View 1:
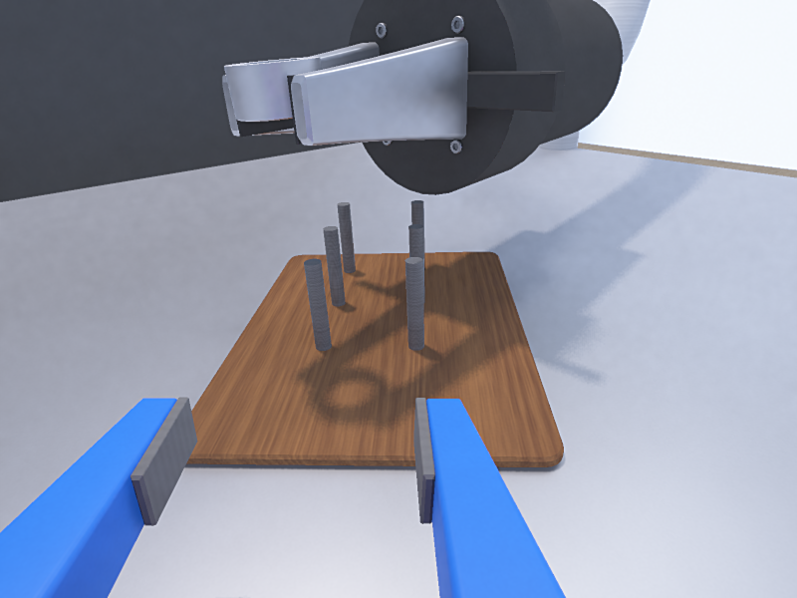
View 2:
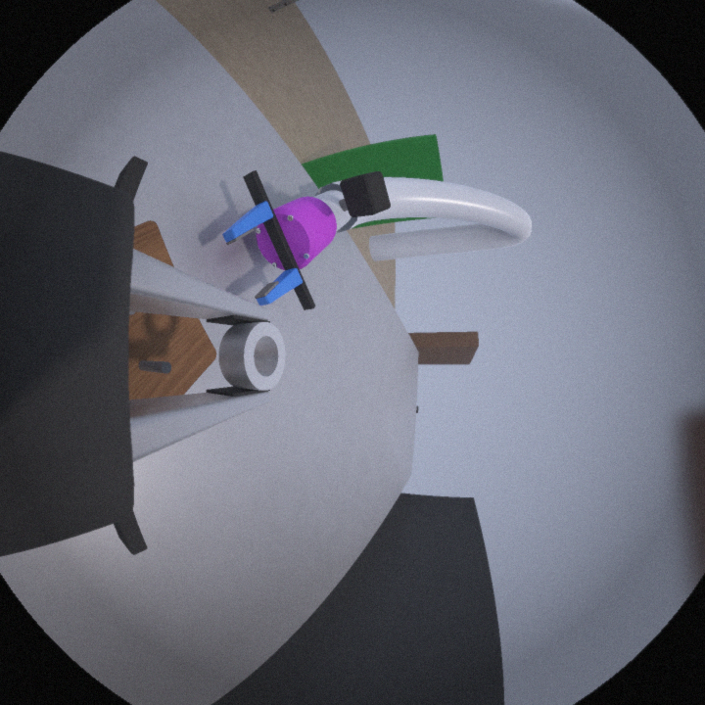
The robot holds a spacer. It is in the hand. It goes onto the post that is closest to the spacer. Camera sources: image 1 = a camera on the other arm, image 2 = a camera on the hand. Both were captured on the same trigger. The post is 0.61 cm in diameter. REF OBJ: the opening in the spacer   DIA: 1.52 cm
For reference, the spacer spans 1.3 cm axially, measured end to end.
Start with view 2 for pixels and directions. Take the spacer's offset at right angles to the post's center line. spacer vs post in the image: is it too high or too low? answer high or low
high

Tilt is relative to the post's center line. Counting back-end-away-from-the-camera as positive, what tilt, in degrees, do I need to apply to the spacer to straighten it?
-2 degrees

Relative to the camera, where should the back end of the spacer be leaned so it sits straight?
Toward the camera

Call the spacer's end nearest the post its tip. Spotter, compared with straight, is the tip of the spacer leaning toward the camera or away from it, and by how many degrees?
Toward the camera, 2°

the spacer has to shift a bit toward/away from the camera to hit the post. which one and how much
toward, 8.0 mm

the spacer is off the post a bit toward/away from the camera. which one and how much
away, 8.0 mm

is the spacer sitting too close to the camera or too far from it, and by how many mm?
too far from the camera, 8.0 mm
